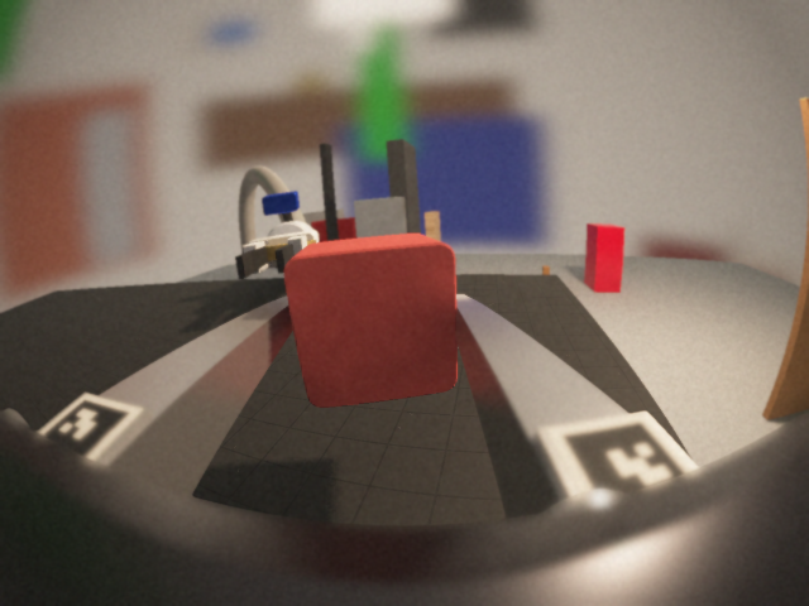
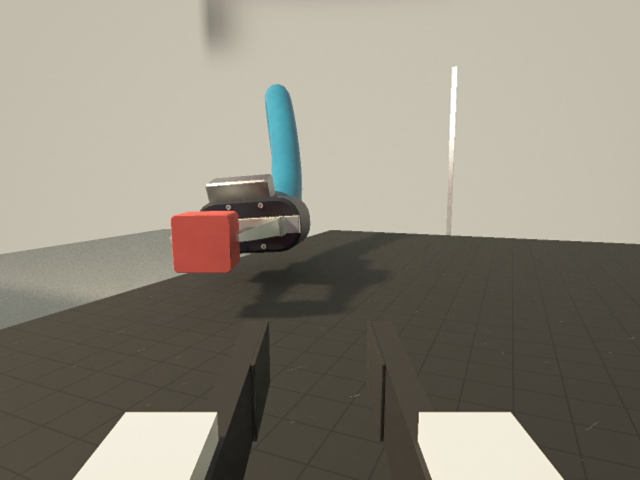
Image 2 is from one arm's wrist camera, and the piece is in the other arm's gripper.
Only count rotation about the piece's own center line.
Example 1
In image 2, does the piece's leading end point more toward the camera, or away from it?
Toward

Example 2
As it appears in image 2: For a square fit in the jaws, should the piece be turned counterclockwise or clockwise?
Counterclockwise

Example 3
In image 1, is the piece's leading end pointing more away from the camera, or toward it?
Away
